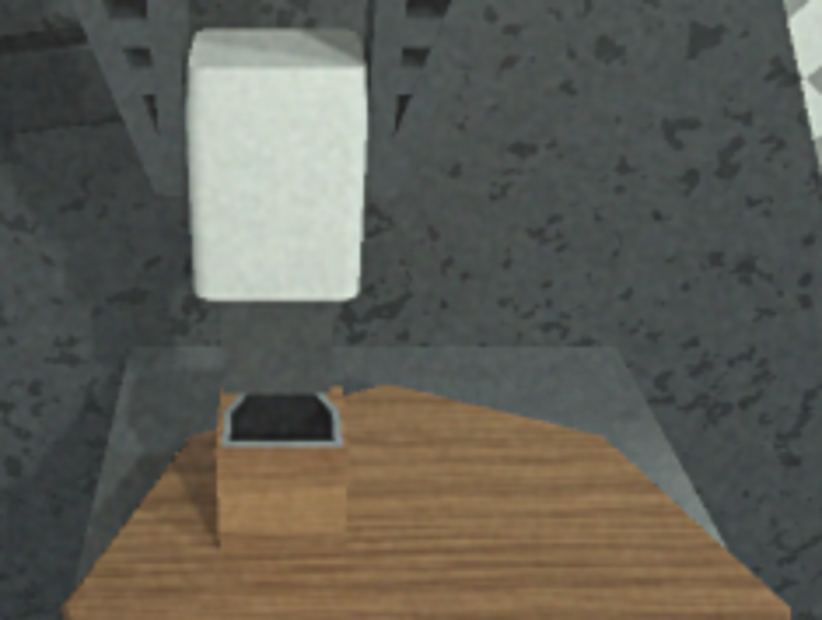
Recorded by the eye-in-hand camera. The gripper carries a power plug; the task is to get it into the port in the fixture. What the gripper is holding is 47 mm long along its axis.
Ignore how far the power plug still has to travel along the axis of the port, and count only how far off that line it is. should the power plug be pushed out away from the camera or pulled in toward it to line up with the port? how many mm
pushed out away from the camera, 3.0 mm

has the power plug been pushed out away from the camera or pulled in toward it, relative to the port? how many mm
pulled in toward the camera, 3.0 mm

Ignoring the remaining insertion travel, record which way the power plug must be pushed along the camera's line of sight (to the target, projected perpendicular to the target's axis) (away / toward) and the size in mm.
Away, 3.0 mm

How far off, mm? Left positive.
0.8 mm
